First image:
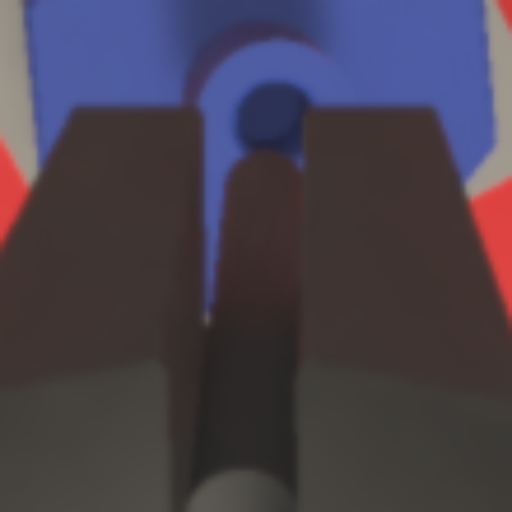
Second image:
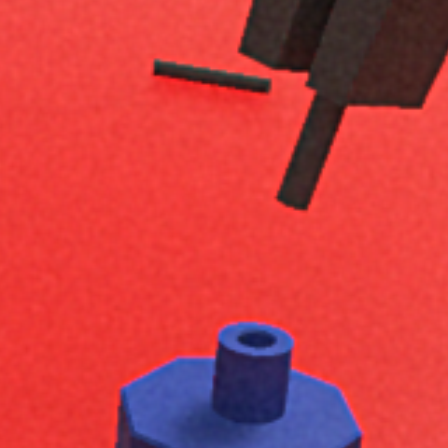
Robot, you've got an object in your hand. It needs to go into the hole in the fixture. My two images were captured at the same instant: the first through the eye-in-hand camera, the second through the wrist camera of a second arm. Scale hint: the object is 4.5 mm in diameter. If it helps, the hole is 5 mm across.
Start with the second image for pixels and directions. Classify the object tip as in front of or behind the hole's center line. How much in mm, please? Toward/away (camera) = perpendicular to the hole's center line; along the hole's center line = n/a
In front, 1.7 mm

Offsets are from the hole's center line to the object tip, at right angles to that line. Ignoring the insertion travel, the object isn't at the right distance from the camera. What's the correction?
Move it farther from the camera.

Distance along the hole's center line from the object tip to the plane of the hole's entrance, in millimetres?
20.1 mm

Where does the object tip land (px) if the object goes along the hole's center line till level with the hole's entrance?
(274, 346)

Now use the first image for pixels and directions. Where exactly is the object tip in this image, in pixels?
(265, 188)

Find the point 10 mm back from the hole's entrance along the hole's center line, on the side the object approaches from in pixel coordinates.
(298, 150)

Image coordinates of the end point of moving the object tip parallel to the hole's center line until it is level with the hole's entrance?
(226, 124)

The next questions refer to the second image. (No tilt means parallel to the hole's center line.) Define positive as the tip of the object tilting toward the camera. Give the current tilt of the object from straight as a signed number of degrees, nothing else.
5

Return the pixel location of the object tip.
(291, 203)

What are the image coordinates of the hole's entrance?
(255, 338)

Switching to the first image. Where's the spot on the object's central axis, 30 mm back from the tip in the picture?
(245, 485)

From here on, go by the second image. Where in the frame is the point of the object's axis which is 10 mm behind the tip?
(319, 131)

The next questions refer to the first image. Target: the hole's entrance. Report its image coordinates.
(276, 121)

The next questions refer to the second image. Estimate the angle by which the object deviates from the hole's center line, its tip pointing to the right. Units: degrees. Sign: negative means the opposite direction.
-14

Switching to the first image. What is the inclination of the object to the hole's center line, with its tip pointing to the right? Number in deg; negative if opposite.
8

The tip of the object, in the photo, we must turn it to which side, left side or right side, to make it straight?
left
